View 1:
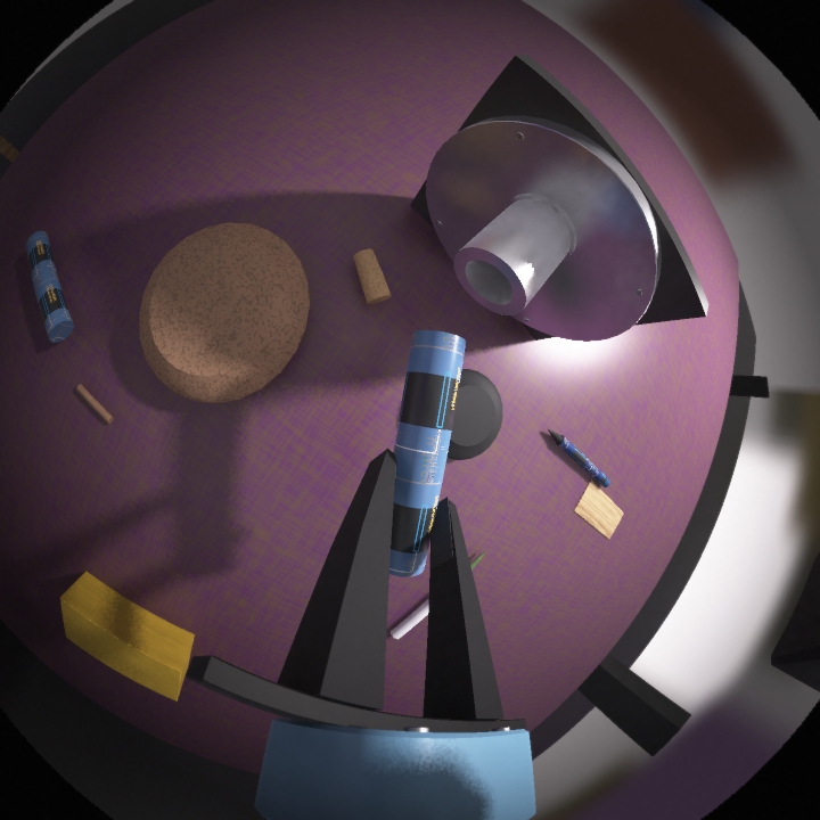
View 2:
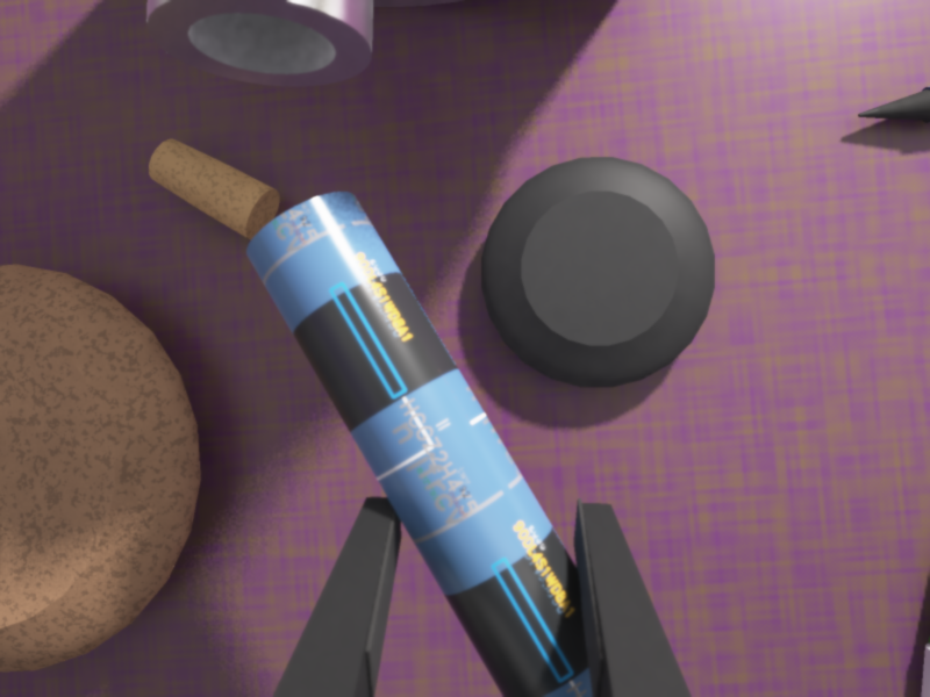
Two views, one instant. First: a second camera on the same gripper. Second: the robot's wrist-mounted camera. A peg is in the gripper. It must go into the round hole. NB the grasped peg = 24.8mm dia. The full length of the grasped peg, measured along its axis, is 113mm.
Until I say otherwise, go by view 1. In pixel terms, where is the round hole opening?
(488, 283)

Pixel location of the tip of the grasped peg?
(439, 337)

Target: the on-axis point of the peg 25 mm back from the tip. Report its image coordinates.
(430, 390)

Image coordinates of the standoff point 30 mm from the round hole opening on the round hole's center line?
(448, 326)

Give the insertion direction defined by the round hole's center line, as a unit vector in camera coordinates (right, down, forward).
[0.65, -0.75, 0.13]

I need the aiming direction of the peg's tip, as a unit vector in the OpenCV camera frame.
[0.17, -0.99, -0.02]

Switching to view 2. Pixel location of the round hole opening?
(263, 46)

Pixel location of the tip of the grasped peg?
(302, 227)

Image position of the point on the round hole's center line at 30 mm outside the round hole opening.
(258, 208)

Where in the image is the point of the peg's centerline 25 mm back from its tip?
(364, 331)

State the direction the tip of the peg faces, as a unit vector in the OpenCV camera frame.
[-0.51, -0.85, 0.08]

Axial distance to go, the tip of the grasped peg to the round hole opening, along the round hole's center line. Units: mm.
31 mm

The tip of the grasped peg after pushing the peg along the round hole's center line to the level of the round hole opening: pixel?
(306, 78)

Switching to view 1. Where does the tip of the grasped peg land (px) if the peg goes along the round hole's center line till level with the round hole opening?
(477, 296)

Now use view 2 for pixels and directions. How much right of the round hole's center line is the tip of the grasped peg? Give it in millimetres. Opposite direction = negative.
8

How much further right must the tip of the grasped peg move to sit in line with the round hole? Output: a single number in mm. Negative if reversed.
-8

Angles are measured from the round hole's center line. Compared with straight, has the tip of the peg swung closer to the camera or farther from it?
farther

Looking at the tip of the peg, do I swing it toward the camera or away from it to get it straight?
Toward

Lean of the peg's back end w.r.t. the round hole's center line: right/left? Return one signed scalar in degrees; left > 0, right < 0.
-30.1

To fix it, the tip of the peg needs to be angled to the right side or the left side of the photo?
It needs to be angled to the right side.

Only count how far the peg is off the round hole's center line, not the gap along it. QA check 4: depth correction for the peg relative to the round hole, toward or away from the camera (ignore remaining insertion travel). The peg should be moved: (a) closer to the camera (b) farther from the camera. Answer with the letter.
a

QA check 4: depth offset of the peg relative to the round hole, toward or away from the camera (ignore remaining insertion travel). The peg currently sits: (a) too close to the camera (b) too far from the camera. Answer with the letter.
b
